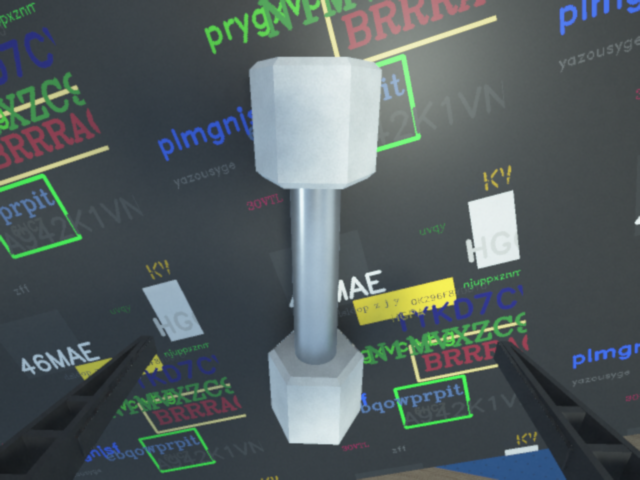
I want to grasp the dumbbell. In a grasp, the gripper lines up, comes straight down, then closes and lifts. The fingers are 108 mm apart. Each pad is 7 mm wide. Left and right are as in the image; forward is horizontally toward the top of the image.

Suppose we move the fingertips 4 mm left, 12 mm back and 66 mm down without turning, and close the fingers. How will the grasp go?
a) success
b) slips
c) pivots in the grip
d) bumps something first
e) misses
b

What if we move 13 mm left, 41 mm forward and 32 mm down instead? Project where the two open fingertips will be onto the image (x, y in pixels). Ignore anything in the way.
(142, 195) and (442, 195)

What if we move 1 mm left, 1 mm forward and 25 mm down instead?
(182, 299) and (464, 303)
